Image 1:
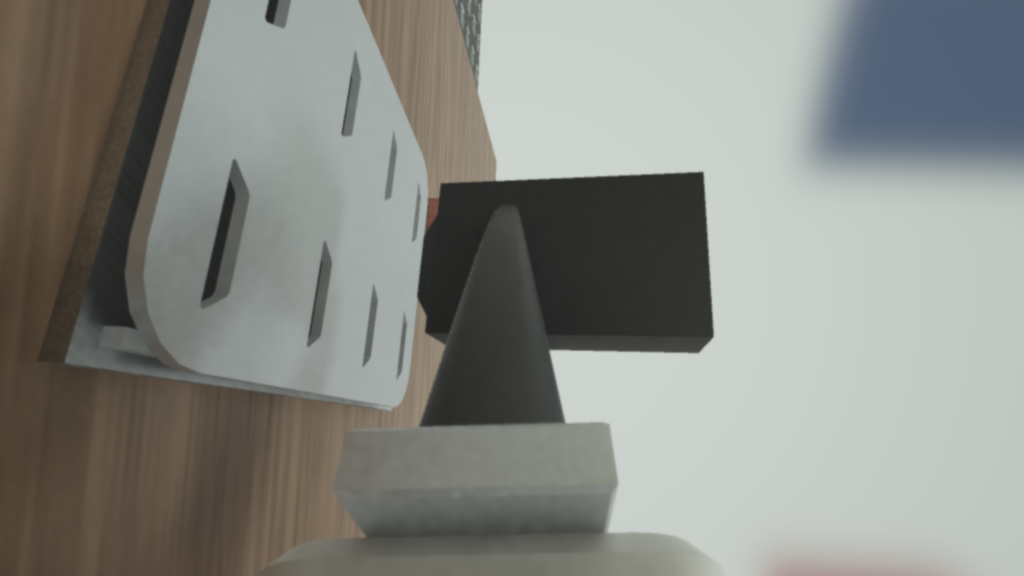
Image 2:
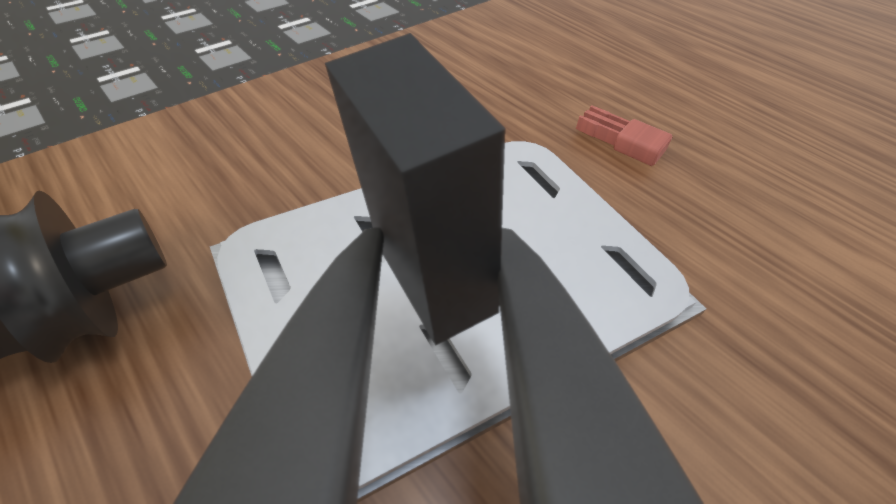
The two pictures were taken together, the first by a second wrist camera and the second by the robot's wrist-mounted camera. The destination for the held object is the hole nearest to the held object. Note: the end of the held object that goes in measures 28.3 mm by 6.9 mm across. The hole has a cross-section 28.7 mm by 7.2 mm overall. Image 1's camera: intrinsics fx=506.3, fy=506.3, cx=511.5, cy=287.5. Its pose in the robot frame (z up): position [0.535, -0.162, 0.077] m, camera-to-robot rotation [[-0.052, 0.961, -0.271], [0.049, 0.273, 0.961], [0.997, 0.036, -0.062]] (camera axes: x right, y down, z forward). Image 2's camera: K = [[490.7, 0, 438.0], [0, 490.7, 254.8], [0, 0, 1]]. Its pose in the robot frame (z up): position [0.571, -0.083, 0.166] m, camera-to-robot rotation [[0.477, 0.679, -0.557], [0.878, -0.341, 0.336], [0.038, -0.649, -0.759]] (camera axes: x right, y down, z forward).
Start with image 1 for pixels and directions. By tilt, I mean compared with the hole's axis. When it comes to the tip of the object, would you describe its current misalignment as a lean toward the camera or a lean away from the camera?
Away
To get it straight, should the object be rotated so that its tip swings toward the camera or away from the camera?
Toward the camera
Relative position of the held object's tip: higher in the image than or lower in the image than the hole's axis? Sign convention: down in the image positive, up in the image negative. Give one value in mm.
-8.1
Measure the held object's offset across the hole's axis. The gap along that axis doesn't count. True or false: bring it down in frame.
True
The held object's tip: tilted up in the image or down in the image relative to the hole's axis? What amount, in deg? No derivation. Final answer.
2.2° down
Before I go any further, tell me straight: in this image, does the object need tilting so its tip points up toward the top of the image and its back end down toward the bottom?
Yes
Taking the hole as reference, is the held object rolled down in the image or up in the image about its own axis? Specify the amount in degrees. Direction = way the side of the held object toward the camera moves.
1.1° up
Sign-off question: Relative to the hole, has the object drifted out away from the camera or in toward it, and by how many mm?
Out away from the camera, 1.8 mm
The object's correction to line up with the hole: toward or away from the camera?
Toward
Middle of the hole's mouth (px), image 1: [321, 295]
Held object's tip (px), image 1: [422, 268]
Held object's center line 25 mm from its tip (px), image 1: [516, 267]
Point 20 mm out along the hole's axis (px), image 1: [396, 298]
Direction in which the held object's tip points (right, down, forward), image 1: [-0.98, 0.00, 0.19]
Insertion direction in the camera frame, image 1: [-1.00, -0.04, 0.06]
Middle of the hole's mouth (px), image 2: [447, 353]
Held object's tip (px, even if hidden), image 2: [437, 289]
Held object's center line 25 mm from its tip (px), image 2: [429, 238]
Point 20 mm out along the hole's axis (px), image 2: [450, 321]
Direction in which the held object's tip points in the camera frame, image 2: [0.08, 0.60, 0.80]
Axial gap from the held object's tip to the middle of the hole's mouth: 26.4 mm
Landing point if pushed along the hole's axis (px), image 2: [434, 335]
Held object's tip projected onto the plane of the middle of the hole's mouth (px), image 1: [325, 264]
